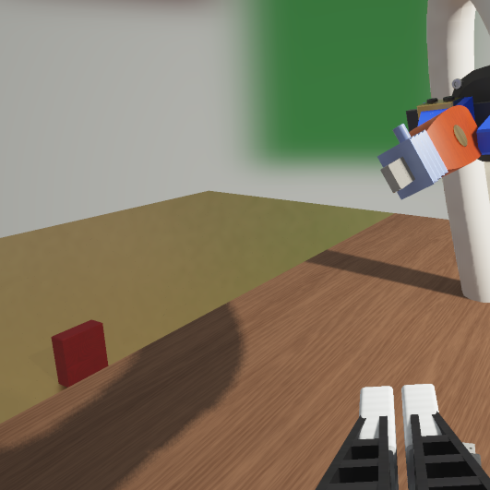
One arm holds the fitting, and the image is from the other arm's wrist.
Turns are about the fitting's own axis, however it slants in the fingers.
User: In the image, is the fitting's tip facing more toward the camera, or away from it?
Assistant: Toward
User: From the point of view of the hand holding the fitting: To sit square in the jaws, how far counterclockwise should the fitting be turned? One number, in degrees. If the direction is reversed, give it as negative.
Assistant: +22
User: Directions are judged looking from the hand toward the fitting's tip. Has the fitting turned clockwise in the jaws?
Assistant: Yes
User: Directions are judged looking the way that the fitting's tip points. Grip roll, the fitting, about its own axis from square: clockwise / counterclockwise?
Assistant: Clockwise
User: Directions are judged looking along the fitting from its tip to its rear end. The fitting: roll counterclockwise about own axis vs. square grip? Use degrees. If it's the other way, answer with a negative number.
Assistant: +22
